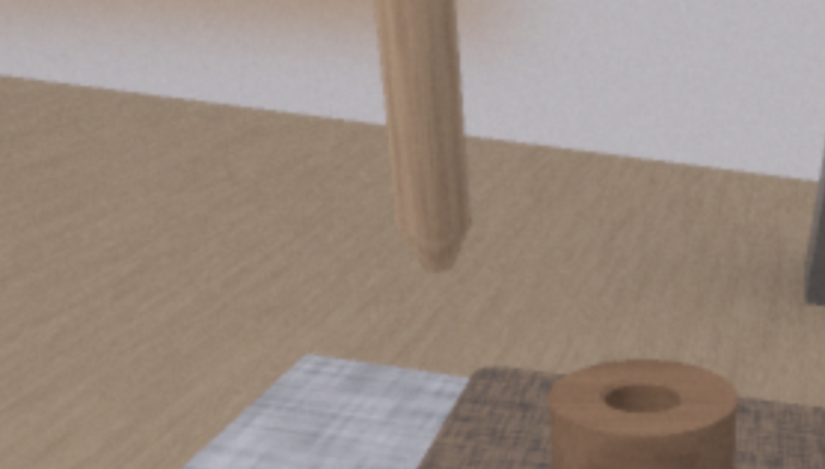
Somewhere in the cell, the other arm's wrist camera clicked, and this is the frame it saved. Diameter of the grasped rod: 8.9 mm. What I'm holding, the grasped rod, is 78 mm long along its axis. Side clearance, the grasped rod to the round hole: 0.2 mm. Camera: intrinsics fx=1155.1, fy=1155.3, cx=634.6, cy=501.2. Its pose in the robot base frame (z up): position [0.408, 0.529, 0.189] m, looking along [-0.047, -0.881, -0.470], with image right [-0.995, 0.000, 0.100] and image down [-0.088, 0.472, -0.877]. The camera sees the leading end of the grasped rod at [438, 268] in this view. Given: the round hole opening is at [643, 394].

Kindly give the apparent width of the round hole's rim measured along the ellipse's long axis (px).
77 px

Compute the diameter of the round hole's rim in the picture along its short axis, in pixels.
31 px

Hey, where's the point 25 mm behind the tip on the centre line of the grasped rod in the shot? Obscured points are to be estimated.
[419, 50]

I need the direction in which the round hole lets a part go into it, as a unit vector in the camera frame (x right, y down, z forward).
[0.00, 0.88, 0.48]

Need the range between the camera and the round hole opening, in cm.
13.7 cm

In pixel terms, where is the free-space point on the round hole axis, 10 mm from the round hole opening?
[643, 314]

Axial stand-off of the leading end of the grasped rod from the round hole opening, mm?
11.6 mm

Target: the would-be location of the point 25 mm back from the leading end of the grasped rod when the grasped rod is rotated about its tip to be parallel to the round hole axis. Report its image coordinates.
[419, 50]

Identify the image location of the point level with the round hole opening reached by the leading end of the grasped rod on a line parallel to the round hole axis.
[445, 356]

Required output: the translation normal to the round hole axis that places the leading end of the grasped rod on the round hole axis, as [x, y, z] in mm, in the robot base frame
[-25.0, 12.0, 2.4]

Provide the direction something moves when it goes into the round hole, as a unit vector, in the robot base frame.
[-0.10, -0.01, -0.99]

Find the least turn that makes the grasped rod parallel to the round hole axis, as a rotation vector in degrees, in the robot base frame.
[0, 0, 0]

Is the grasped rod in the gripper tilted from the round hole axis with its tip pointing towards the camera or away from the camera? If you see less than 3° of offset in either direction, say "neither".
neither

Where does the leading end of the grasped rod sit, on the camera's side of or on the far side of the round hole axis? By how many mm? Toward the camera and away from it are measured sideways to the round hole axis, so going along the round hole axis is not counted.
far side, 14.2 mm
